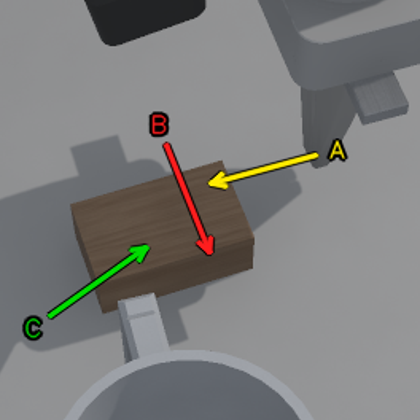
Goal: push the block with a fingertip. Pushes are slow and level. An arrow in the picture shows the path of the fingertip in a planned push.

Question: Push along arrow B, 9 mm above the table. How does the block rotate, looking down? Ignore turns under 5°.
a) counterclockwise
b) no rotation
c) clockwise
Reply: c
